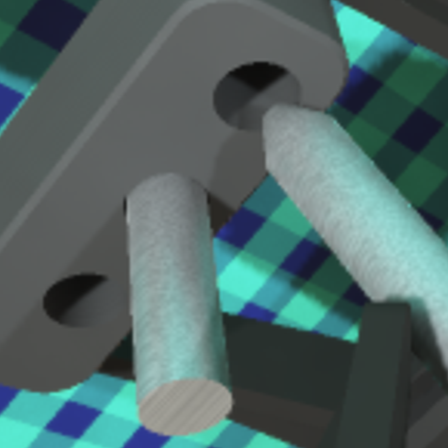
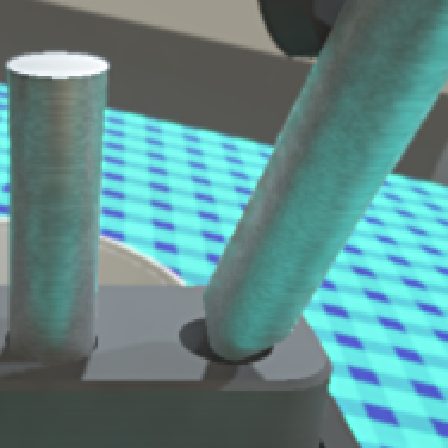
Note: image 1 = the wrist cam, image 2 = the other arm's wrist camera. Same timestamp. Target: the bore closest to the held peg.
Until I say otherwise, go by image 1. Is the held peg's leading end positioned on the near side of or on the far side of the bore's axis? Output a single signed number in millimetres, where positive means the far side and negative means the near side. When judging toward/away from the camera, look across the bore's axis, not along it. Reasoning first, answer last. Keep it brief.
Image 1: tip at (278,117), bore at (257,97)
Image 2: tip at (228,344), bore at (225,339)
Let g be the gap along the axis, d the offset away from image 1's camera, and s the offset to the right in image 1
s ≈ 2.1 mm
In image 1 it looks 3.1 mm out along the axis: 0.63 g + 0.78 d - 0.01 s = 3.1
In image 2 it looks -0.5 mm out along the axis: 0.87 g - 0.43 d - 0.25 s = -0.5
Solving: g = 1.4 mm, d = 2.8 mm
Answer: 2.8
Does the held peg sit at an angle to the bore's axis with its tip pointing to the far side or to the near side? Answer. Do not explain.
near side
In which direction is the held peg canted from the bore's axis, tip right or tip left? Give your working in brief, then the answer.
Tip at (278,117)
30 mm back along its center line: (404,267)
If it were straight, that would be at (313,285)
The difference has a component of 93.8 px right
At about 8.74 px/mm, that's 93.8 / 8.74 = 10.7 mm
Its back end leans asin(10.7 / 30) = 21° that way, so its tip points left
Answer: left
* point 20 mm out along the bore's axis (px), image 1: (277,202)
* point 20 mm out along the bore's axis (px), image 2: (243,188)
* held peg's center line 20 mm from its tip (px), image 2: (295,222)
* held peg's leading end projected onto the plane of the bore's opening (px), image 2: (227,354)
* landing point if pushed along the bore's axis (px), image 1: (277,110)
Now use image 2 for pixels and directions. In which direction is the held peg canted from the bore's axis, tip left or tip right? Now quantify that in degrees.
left, 15 degrees
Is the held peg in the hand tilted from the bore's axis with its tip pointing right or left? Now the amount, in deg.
left, 15 degrees
